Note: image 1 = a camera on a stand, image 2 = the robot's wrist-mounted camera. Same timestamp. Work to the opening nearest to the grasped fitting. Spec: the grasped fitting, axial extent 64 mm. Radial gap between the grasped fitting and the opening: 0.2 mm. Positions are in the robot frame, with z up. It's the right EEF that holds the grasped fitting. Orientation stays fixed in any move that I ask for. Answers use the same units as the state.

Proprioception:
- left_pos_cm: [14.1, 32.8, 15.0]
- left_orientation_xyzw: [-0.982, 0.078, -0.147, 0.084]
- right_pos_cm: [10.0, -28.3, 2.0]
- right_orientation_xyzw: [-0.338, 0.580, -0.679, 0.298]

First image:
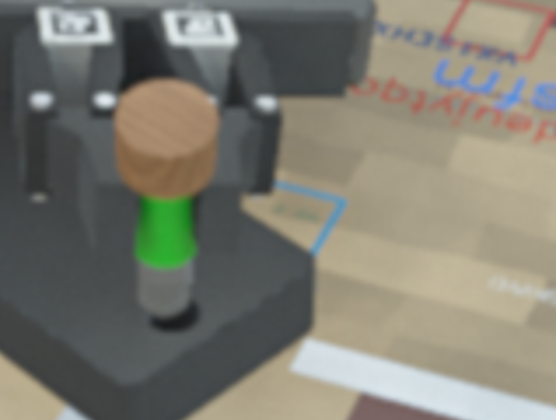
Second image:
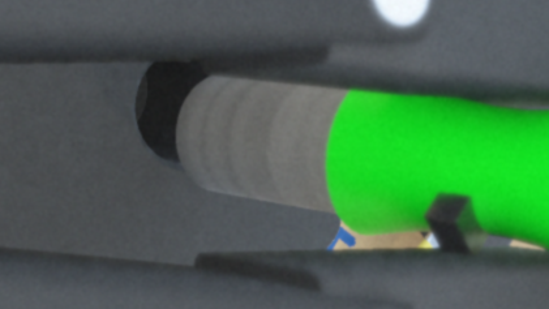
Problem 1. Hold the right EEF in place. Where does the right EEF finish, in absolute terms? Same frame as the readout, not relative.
[10.0, -28.3, 2.0]
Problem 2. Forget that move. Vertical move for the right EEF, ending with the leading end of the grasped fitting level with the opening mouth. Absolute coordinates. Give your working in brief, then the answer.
Now at [10.0, -28.3, 2.0]
Move by [0.0, 0.0, -0.6]
x: 10.0 + 0.0 = 10.0
y: -28.3 + 0.0 = -28.3
z: 2.0 - 0.6 = 1.4
Final answer: [10.0, -28.3, 1.4]
